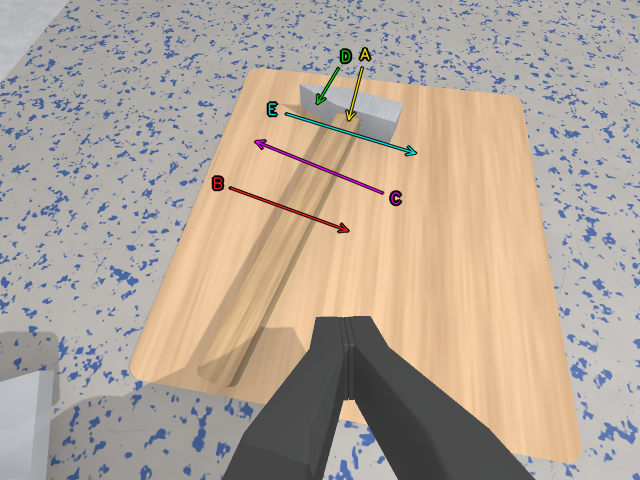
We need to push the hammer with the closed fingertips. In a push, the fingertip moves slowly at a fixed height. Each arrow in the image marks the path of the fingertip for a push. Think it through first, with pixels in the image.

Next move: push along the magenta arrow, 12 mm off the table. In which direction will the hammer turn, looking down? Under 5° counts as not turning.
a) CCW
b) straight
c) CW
Center of mass: (349, 125)
Path: (382, 192) to (256, 141)
Looking along the push, its line passes 47 mm left of the center of mass.
Pushing on the left turns it clockwise.
Answer: c
